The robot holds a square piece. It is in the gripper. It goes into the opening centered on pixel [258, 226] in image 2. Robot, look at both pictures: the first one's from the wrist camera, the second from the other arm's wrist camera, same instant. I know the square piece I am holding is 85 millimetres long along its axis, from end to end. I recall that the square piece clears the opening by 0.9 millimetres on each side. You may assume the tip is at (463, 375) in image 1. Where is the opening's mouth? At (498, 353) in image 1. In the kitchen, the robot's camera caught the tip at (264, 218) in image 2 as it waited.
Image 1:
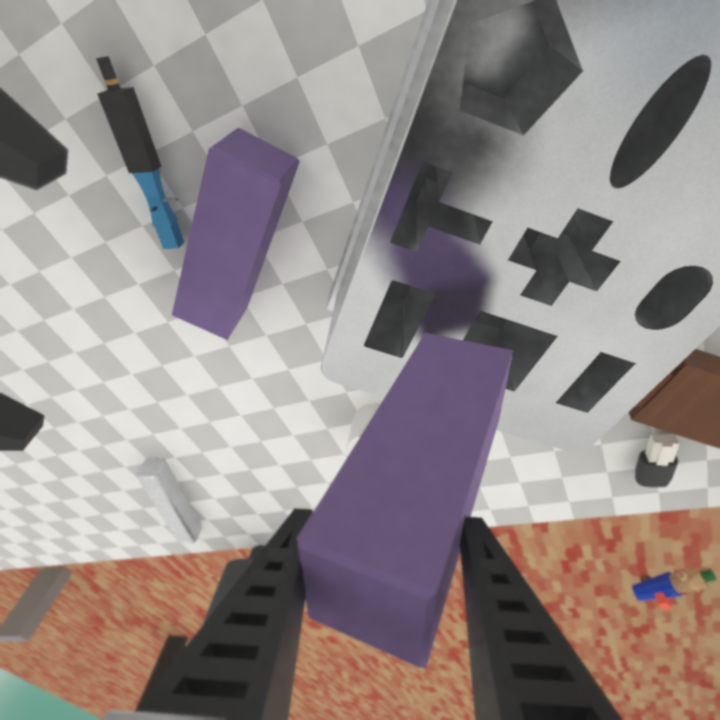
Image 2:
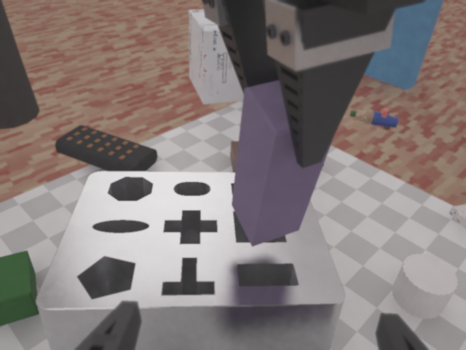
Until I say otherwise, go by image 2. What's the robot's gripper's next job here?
Tilt the square piece's rear end 3.5° to the left and 19.3° away from the viewer, pivoting on its tip. Twist it 20.4° clockwise, as seen from its rear end. Move the square piece 2.8 mm to the left and 15.2 mm away from the viewer. Then guide it straight in.
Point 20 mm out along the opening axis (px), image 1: (506, 392)
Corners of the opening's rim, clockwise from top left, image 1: (480, 310), (558, 336), (514, 391), (444, 370)
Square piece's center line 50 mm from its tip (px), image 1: (417, 482)
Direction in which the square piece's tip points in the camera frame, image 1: [0.40, -0.52, 0.75]
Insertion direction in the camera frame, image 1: [0.09, -0.65, 0.75]
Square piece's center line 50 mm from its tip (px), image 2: (278, 160)
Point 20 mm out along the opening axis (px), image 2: (261, 199)
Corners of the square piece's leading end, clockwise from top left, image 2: (234, 207), (274, 194), (295, 230), (252, 245)
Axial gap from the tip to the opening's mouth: 18.0 mm
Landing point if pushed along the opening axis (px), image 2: (261, 243)
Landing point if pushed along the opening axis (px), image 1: (460, 341)
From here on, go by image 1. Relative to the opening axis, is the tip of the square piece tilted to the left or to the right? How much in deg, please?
Right, 16.1°
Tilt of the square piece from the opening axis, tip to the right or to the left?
Right
